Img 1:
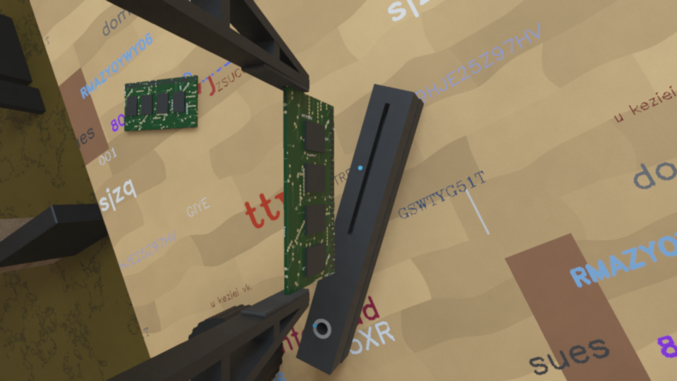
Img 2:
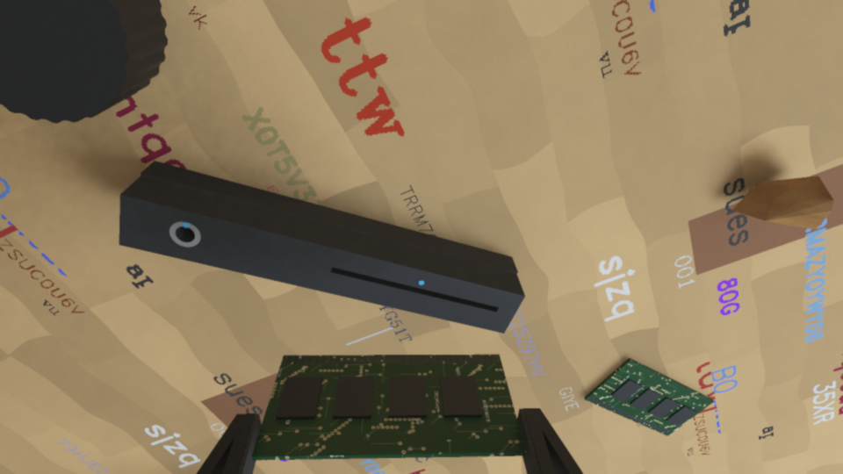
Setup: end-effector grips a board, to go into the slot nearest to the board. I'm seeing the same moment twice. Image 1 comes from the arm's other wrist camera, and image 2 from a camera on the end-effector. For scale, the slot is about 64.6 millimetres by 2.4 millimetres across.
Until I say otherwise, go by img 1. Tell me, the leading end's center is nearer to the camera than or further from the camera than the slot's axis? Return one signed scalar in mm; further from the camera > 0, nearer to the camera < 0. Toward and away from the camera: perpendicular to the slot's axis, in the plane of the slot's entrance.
2.7

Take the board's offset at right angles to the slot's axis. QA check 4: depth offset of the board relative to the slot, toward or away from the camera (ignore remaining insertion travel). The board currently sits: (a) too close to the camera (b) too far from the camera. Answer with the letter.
b

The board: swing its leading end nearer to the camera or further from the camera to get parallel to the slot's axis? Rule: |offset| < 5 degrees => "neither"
neither

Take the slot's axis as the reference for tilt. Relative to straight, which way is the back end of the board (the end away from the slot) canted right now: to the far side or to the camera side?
Far side

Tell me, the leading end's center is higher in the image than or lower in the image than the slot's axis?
lower

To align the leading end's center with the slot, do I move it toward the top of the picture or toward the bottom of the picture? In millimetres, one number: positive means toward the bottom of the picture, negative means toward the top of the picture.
-9.5

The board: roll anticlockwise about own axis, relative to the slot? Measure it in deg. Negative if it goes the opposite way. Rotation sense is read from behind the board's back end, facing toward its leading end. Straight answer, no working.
17.0

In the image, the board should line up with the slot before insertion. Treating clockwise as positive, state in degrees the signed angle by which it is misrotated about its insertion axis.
-17.0°

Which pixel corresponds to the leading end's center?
(332, 189)

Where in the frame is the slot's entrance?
(368, 170)

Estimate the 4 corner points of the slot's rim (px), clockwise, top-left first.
(385, 103), (389, 104), (351, 234), (347, 233)

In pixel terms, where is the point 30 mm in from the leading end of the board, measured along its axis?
(291, 190)

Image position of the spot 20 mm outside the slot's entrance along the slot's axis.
(354, 167)

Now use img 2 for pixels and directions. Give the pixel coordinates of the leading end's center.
(392, 356)

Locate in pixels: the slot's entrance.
(417, 290)

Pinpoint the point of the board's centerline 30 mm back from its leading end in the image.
(391, 442)

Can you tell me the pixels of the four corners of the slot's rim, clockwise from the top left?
(333, 267), (498, 307), (495, 311), (331, 272)

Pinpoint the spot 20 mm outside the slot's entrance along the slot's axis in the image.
(420, 327)

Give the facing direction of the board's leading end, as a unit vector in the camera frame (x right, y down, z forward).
[-0.04, -0.47, 0.88]

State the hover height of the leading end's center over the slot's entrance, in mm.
36.2 mm

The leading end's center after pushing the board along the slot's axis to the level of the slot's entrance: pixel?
(392, 282)

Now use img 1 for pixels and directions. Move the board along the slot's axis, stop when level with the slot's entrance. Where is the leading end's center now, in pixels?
(361, 189)

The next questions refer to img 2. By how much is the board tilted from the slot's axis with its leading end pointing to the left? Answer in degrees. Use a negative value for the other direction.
-0.5
